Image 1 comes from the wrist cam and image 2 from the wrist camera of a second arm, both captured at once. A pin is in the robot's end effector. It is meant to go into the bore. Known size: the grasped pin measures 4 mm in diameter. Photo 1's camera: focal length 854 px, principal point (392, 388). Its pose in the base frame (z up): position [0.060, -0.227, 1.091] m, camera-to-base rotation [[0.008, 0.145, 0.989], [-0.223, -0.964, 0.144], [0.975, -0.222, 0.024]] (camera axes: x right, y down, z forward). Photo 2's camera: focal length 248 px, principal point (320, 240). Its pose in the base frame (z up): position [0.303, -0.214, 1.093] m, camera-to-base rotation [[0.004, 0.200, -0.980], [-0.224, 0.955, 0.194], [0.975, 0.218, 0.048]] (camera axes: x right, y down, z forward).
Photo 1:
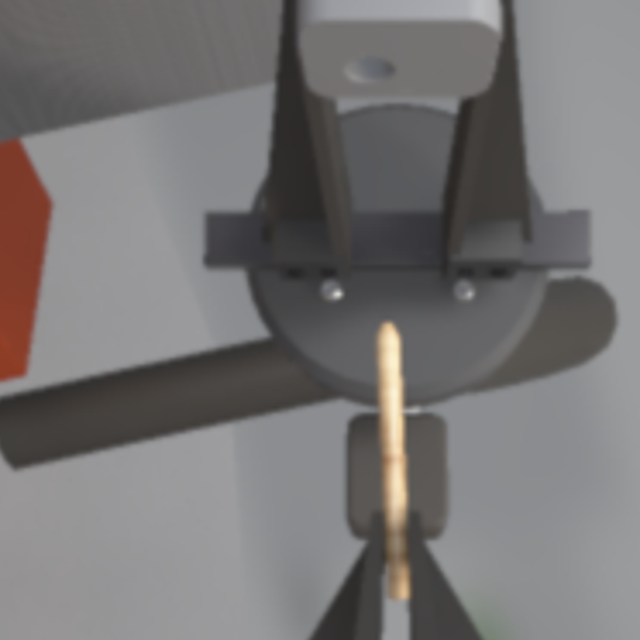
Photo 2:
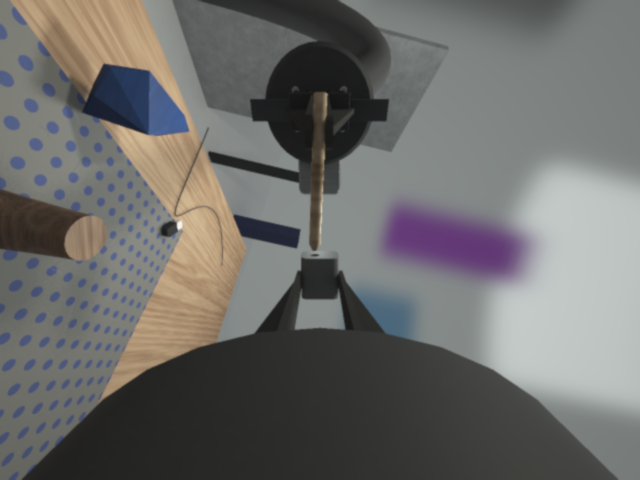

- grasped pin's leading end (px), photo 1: (386, 323)
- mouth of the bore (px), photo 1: (369, 70)
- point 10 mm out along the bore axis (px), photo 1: (369, 149)
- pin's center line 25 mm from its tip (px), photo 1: (392, 458)
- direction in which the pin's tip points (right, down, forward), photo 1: [-0.04, -1.00, 0.08]
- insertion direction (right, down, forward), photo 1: [0.00, -0.99, 0.15]
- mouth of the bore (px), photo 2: (314, 255)
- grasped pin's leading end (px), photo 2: (314, 250)
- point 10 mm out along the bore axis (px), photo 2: (314, 239)
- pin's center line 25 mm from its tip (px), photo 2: (317, 178)
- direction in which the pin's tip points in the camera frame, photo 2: [-0.04, 0.96, 0.27]
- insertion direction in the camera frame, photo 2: [0.00, 0.98, 0.20]
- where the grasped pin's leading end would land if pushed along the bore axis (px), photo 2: (314, 296)
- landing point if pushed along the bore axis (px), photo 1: (386, 231)
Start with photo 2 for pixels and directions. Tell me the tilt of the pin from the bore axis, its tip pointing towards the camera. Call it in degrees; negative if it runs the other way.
-4
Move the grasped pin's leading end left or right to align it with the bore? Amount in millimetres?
0.0 mm
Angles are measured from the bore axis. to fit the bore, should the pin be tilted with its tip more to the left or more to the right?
right
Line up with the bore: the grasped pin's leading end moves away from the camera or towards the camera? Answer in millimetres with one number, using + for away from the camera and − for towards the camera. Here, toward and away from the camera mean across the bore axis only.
59.4
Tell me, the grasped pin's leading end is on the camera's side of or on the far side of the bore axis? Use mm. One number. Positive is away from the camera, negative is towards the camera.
-59.4
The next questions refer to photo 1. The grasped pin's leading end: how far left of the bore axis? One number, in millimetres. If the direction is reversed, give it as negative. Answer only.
-2.6
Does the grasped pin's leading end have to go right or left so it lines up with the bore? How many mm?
2.6 mm left
